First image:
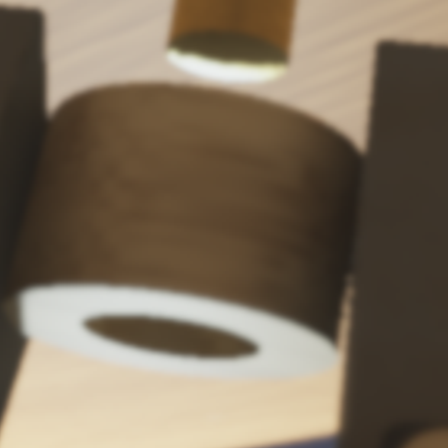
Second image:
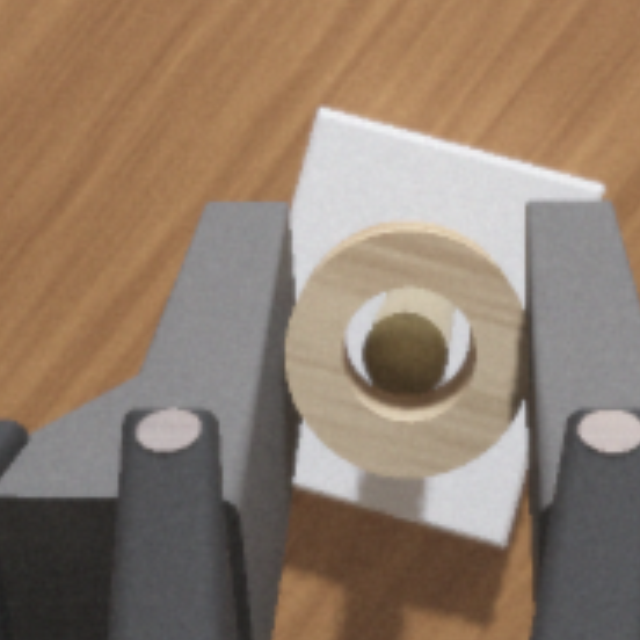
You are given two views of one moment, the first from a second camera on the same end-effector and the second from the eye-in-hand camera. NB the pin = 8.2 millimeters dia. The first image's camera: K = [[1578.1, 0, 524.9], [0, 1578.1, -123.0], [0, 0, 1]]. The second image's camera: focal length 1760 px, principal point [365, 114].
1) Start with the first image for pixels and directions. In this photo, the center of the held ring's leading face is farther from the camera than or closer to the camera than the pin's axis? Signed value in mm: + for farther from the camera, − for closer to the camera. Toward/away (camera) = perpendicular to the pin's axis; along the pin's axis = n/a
3
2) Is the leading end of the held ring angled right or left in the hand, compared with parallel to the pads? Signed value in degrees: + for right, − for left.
3
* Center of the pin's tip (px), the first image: [228, 55]
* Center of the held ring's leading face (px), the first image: [212, 141]
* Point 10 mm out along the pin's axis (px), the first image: [206, 200]
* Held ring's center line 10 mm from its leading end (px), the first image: [181, 291]
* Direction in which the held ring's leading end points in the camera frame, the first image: [0.10, -0.86, 0.50]
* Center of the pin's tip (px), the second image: [405, 355]
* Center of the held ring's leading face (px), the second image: [407, 333]
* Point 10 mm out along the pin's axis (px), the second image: [400, 372]
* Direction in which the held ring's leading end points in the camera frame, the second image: [0.01, -0.01, 1.00]
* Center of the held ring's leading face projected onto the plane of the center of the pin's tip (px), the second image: [409, 326]
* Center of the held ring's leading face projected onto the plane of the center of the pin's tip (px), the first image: [222, 70]
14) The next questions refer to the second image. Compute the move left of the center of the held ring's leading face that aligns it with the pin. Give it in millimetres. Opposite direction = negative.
0
